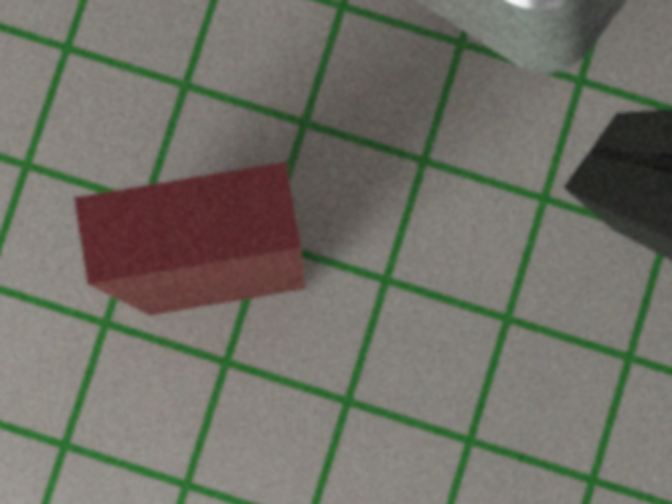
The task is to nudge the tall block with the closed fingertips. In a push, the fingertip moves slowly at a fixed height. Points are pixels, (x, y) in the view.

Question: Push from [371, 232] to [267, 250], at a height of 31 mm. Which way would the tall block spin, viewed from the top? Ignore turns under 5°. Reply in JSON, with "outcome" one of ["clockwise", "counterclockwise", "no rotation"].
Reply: {"outcome": "no rotation"}
